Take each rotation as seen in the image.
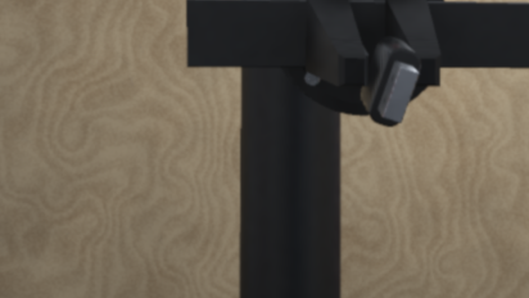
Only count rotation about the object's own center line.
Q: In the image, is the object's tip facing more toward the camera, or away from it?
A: Toward

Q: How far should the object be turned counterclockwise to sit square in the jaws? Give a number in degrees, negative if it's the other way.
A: 18.9
